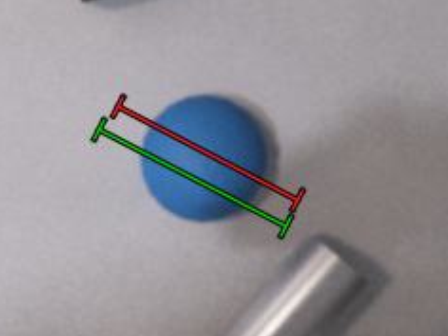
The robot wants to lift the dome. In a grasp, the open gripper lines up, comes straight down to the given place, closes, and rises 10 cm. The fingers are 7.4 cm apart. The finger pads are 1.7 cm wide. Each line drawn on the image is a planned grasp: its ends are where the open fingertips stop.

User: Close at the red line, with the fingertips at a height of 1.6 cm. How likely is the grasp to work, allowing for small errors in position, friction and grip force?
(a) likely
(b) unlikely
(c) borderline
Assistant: b
